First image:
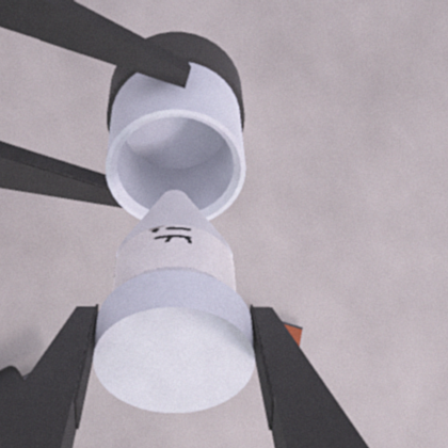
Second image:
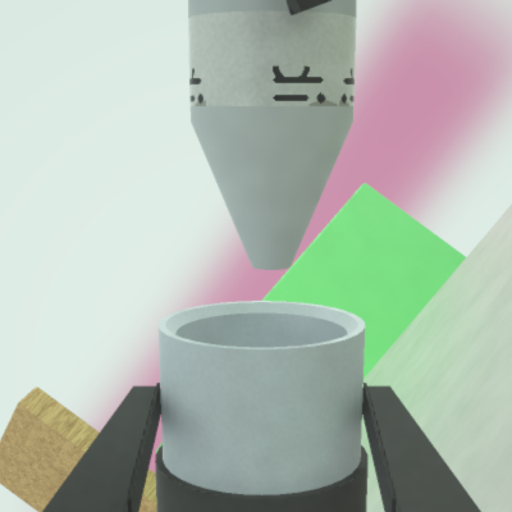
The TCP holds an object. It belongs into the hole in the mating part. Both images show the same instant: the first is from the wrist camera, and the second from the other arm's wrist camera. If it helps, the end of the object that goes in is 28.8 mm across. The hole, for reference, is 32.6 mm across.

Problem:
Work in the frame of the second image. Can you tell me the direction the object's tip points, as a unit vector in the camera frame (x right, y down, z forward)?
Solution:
[0.00, 0.96, 0.29]
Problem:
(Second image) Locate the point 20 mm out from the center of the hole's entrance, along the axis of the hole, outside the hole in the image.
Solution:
[261, 215]
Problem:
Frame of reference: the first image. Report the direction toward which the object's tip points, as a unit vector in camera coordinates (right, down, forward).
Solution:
[0.01, -0.71, 0.70]
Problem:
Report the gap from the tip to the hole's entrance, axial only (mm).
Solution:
10.6 mm
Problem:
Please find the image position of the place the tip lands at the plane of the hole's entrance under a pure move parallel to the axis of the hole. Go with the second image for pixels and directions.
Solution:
[271, 322]
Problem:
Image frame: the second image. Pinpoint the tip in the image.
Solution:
[271, 266]
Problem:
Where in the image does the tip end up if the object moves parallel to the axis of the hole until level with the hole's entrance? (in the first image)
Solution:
[174, 177]
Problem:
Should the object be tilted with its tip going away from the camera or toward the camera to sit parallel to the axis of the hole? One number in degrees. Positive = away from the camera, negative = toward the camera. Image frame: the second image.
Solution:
0
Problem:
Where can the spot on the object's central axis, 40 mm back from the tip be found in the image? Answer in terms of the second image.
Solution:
[272, 36]
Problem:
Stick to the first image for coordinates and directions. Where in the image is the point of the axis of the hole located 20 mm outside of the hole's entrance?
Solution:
[175, 217]
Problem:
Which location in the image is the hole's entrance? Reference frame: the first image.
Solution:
[175, 172]
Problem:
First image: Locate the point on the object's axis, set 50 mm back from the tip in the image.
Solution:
[174, 337]
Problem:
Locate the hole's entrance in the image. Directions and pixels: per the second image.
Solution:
[261, 322]
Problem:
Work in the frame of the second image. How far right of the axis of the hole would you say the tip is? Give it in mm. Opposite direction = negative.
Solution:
1.8
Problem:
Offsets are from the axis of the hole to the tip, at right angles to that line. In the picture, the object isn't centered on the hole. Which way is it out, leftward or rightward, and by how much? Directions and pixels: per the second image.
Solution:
Rightward, 1.8 mm
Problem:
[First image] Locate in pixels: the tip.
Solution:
[174, 200]
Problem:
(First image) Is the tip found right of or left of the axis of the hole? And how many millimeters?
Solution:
Left, 0.2 mm
